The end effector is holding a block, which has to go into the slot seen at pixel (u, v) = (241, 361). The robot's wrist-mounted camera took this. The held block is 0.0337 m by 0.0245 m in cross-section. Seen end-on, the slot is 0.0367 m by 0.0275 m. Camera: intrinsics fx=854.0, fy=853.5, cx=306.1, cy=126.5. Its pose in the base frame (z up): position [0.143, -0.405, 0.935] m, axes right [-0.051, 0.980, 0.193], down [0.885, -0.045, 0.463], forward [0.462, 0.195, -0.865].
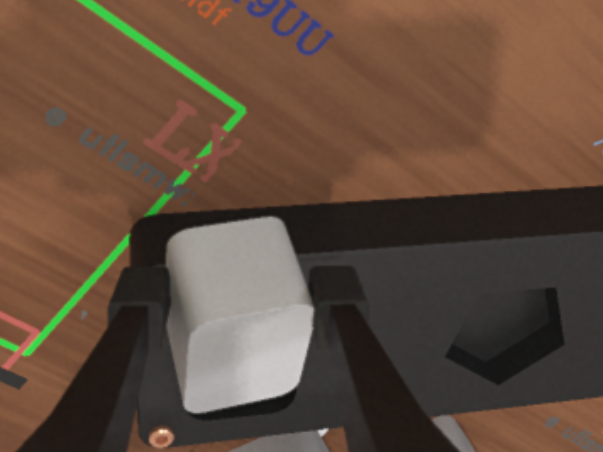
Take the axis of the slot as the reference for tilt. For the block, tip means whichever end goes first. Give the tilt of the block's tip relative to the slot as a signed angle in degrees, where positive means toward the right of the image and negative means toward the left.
-5°

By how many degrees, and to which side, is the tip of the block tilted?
5° to the left

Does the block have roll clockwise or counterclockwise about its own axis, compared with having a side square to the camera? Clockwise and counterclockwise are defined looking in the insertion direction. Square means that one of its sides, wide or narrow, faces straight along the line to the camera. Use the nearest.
clockwise

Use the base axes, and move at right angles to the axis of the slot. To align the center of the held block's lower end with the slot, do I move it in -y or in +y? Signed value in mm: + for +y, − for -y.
5.6

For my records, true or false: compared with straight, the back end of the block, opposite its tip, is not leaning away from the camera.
False

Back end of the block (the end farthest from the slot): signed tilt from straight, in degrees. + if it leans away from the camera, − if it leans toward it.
18°

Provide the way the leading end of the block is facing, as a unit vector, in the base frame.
[-0.29, -0.13, -0.95]

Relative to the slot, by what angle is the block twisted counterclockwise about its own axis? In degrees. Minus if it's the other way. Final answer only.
-1

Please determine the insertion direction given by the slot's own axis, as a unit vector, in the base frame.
[0.00, 0.00, -1.00]

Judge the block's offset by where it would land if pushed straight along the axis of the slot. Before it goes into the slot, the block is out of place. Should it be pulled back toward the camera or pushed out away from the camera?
Pushed out

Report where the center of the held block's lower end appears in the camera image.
(222, 272)

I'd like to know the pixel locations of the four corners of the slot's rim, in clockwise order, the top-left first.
(182, 305), (302, 295), (295, 410), (184, 423)

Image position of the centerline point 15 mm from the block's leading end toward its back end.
(239, 332)

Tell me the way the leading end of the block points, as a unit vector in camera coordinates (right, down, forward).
[-0.30, -0.69, 0.66]

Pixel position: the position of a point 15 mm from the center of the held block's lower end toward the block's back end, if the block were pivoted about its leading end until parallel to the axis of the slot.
(230, 319)

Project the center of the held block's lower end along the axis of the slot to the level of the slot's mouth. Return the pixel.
(219, 253)
